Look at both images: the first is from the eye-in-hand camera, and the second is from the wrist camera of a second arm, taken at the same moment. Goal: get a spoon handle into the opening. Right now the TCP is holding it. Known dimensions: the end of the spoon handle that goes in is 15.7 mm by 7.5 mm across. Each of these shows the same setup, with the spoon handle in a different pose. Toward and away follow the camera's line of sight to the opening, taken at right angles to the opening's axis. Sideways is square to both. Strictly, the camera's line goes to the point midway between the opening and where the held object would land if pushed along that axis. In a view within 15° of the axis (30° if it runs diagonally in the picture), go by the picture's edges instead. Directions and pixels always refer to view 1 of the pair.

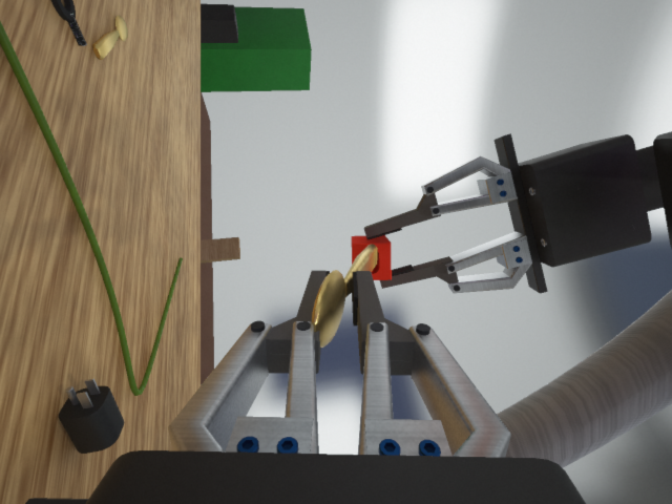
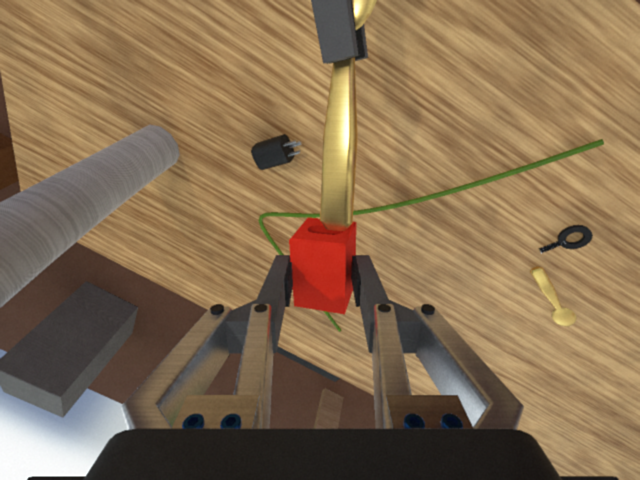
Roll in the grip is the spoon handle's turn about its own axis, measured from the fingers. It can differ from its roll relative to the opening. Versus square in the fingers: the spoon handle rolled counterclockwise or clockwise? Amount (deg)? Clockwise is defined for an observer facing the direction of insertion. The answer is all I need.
0°

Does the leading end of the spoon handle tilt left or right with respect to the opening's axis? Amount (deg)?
right, 14°

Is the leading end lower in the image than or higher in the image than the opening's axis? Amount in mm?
higher, 5 mm

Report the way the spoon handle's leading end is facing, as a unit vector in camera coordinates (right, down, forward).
[0.25, -0.18, 0.95]

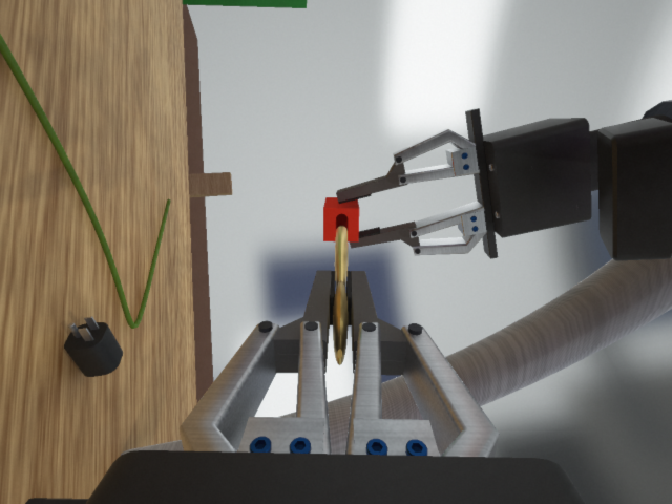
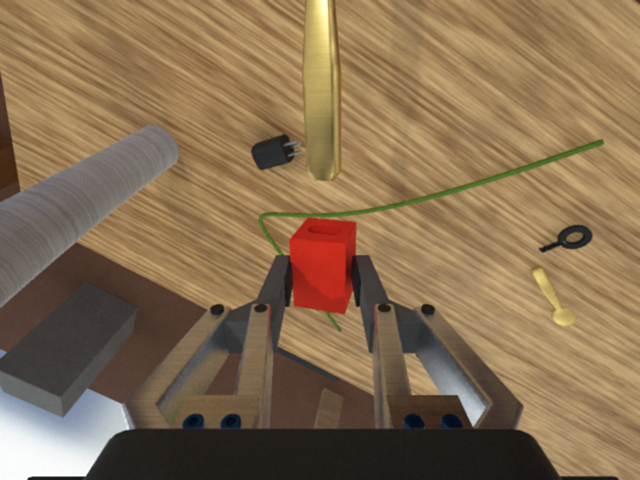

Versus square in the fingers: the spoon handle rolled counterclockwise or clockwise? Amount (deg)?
0°

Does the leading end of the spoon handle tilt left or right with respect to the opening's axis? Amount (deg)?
0°

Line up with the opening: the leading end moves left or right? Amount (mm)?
0 mm

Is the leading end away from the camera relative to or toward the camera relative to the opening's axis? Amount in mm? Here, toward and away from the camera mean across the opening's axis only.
0 mm

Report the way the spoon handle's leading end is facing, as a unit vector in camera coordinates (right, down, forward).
[0.01, -0.35, 0.94]

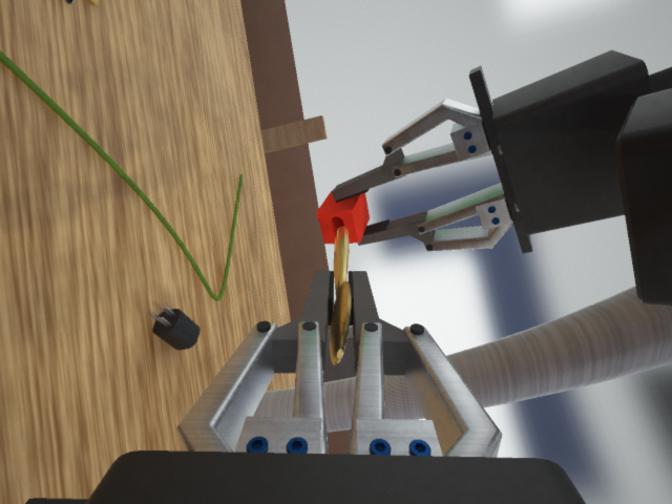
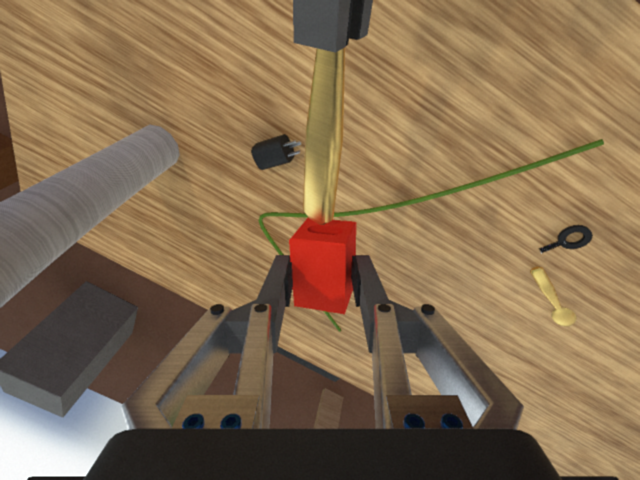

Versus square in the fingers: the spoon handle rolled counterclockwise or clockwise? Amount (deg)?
clockwise, 12°

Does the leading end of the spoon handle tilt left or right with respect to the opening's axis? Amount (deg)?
left, 8°

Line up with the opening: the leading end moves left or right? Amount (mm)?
left, 5 mm

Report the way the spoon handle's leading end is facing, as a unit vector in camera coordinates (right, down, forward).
[0.01, -0.35, 0.94]

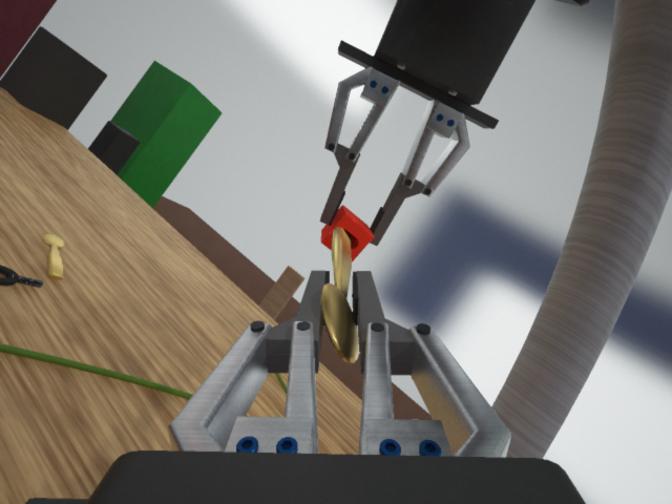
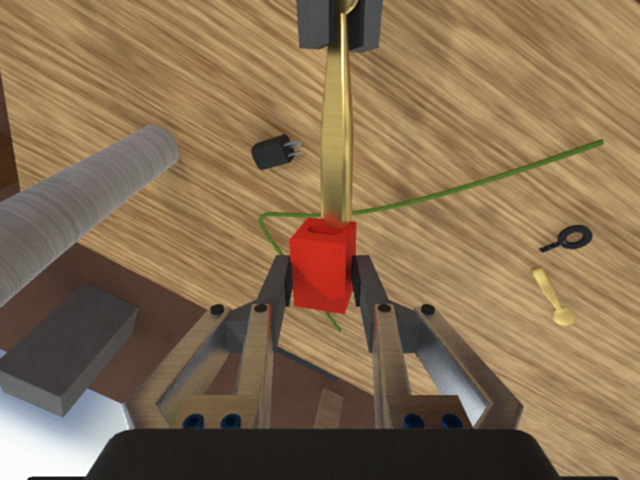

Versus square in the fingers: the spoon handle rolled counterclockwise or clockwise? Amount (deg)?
counterclockwise, 31°

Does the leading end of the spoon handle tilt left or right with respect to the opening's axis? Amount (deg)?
right, 4°

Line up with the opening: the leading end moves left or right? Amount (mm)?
right, 3 mm

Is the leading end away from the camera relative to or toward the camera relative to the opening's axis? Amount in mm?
toward, 4 mm

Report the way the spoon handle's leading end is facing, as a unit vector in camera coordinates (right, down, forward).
[0.01, -0.35, 0.94]
